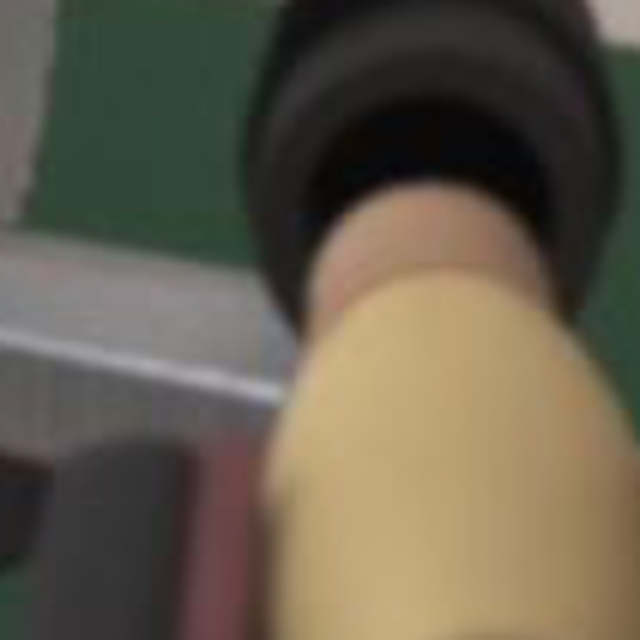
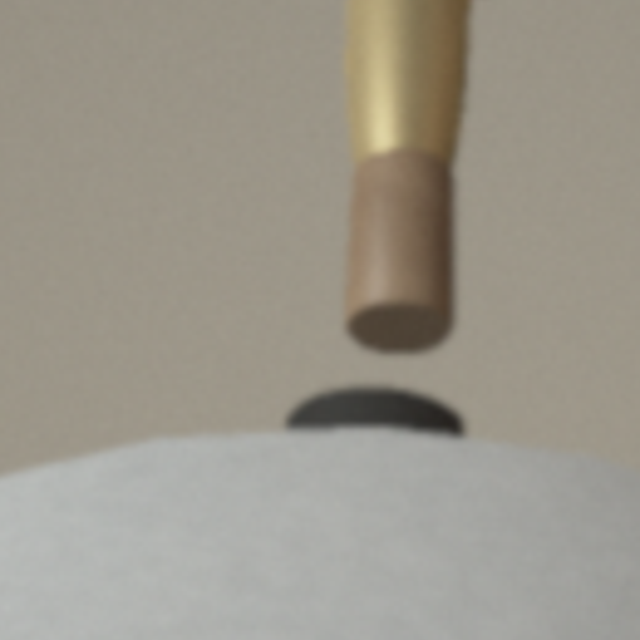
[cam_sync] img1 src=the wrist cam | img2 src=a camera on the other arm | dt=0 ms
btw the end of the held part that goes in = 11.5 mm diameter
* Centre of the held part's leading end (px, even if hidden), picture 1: [429, 303]
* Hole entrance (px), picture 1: [428, 220]
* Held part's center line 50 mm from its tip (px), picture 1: [462, 567]
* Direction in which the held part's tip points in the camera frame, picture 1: [-0.09, -0.13, 0.99]
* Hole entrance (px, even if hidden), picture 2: [376, 424]
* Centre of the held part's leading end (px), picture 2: [398, 329]
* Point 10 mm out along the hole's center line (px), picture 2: [379, 337]
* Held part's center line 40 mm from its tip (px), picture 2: [407, 51]
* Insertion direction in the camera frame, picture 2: [-0.03, 0.95, -0.30]
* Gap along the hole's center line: 11.2 mm
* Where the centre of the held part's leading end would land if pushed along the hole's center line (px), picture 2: [395, 426]
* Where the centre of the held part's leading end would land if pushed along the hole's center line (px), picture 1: [431, 259]
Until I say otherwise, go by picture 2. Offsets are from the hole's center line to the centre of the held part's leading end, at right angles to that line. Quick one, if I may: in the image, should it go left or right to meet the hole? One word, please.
left
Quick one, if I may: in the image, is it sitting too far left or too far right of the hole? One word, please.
right
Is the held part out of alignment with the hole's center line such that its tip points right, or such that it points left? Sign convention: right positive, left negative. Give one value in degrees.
0
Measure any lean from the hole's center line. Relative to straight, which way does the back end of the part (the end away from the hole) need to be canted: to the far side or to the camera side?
Camera side
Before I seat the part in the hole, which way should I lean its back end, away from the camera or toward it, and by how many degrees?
Toward the camera, by 2 degrees.
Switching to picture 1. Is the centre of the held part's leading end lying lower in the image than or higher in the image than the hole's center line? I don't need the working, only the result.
Lower
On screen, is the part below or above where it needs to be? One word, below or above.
below
